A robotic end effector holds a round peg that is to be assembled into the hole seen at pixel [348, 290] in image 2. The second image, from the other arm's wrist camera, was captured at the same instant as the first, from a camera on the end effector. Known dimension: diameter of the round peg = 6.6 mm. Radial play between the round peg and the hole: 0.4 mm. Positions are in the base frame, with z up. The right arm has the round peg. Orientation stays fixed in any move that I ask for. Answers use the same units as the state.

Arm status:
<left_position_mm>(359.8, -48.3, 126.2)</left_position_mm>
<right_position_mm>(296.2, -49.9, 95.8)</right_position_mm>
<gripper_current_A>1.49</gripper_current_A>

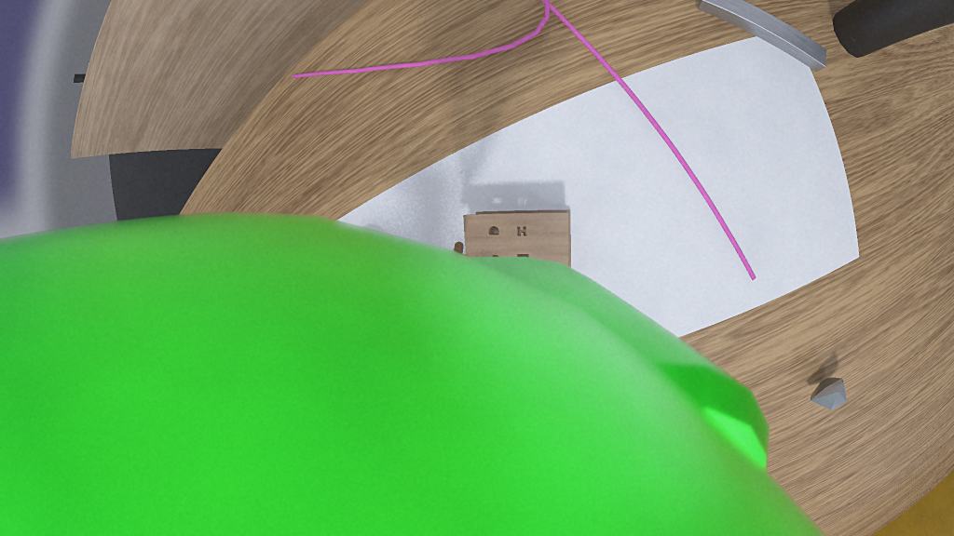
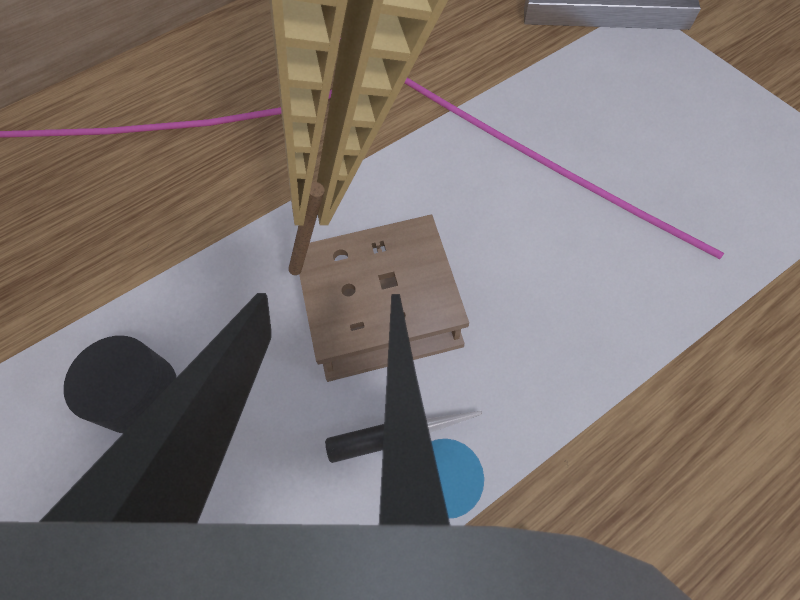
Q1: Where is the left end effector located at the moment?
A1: (359.8, -48.3, 126.2)
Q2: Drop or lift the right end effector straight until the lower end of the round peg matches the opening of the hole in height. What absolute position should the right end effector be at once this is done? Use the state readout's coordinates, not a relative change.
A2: (296.2, -49.9, 84.4)
